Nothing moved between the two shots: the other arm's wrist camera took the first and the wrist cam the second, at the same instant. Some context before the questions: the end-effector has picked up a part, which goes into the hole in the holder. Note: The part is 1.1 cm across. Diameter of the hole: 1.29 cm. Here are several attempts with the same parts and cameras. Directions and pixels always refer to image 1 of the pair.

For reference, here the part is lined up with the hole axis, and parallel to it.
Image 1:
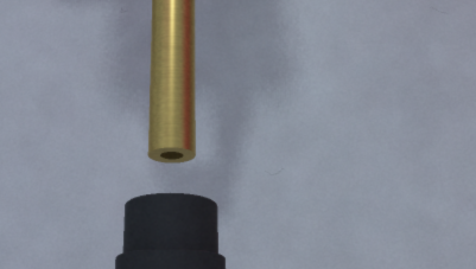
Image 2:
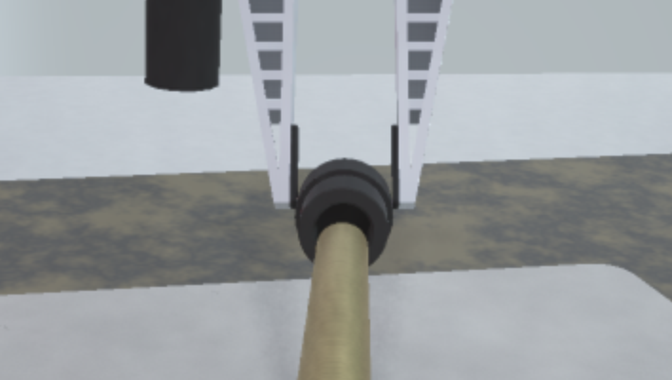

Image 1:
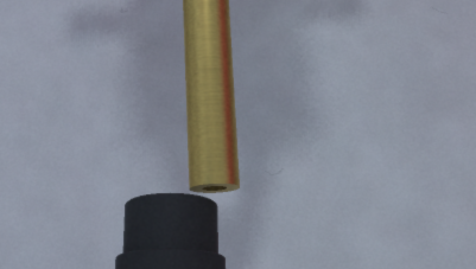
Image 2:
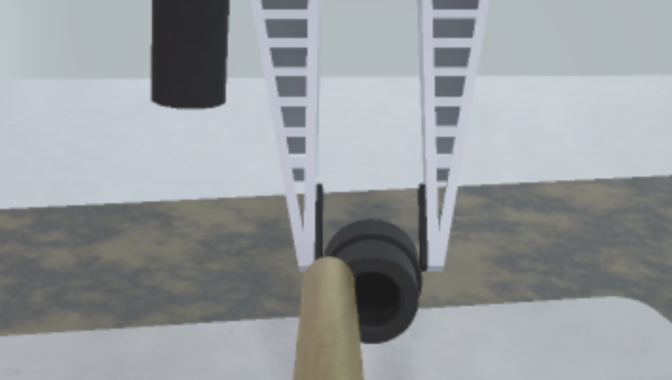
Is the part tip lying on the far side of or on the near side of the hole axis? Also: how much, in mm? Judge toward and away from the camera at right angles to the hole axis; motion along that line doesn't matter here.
Near side, 5 mm
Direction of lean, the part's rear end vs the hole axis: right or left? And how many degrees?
Left, 2°
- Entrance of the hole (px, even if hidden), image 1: [171, 204]
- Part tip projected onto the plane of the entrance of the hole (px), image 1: [214, 198]
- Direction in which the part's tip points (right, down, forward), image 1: [0.03, 0.96, -0.28]

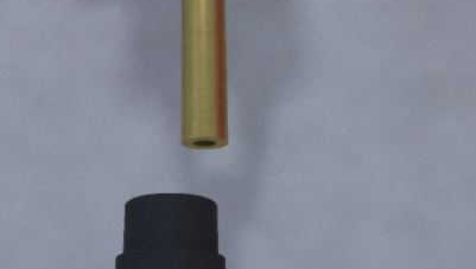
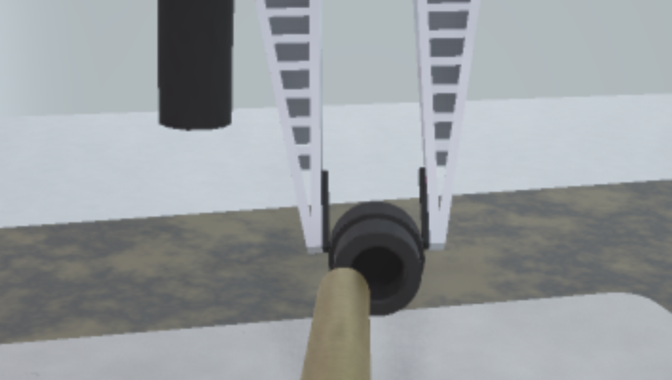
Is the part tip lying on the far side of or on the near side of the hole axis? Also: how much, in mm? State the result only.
Near side, 1 mm
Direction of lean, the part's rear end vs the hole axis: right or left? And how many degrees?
0°
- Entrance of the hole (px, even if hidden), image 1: [171, 204]
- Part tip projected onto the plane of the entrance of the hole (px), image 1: [205, 203]
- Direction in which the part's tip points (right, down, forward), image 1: [0.00, 0.96, -0.29]

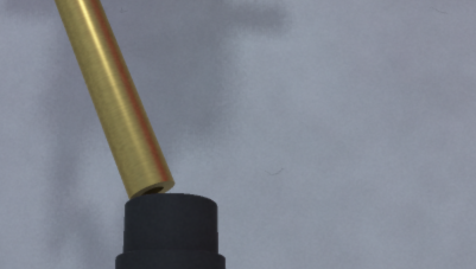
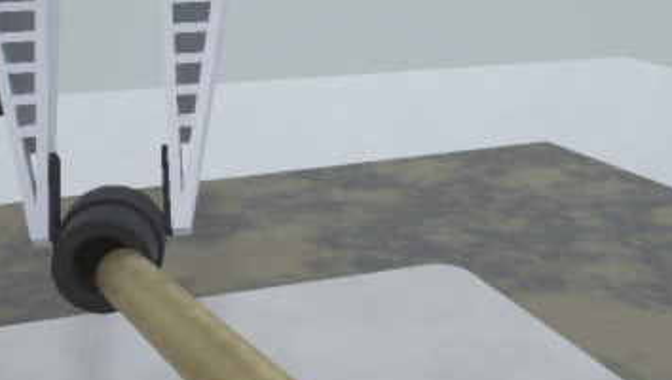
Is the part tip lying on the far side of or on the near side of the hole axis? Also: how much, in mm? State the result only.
Far side, 1 mm
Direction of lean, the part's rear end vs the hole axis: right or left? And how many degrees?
Left, 22°
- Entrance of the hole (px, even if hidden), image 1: [171, 204]
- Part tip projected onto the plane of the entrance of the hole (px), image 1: [152, 205]
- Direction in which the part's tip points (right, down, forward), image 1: [0.37, 0.86, -0.34]
